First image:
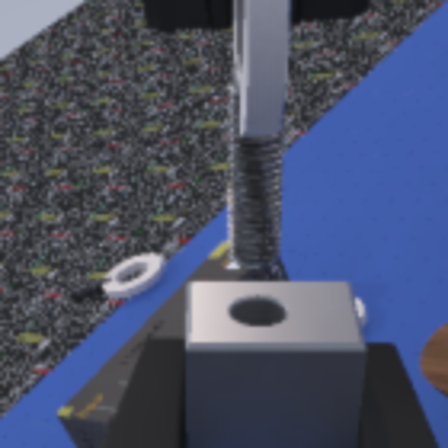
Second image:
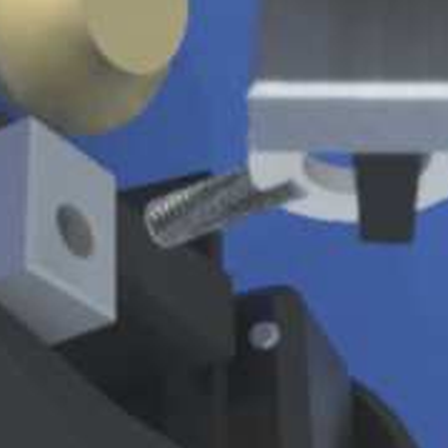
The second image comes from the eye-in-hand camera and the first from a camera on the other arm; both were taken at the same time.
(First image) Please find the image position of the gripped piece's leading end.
(254, 256)
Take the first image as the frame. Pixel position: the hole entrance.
(258, 310)
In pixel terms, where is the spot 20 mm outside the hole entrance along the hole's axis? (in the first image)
(263, 153)
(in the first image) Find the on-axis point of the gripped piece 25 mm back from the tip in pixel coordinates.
(257, 29)
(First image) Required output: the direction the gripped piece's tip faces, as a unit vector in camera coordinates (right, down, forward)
[0.03, 0.79, 0.61]
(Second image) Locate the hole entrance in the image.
(77, 229)
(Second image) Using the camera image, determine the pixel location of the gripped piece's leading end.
(158, 224)
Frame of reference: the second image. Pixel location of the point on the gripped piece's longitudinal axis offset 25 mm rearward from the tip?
(340, 156)
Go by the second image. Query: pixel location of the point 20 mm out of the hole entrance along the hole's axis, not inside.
(214, 173)
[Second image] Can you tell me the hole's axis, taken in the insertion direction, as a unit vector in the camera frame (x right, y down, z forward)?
[-0.87, 0.29, 0.40]
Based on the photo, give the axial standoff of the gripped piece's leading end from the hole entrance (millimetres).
9.3 mm
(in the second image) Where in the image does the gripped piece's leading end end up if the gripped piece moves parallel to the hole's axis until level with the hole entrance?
(97, 249)
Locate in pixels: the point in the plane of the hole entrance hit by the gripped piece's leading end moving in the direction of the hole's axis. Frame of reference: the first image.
(252, 326)
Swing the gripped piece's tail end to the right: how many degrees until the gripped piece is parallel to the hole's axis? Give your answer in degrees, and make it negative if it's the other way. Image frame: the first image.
0.8
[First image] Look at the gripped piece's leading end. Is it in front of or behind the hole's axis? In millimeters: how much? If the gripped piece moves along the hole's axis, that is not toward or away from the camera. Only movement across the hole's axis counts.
in front, 3.8 mm
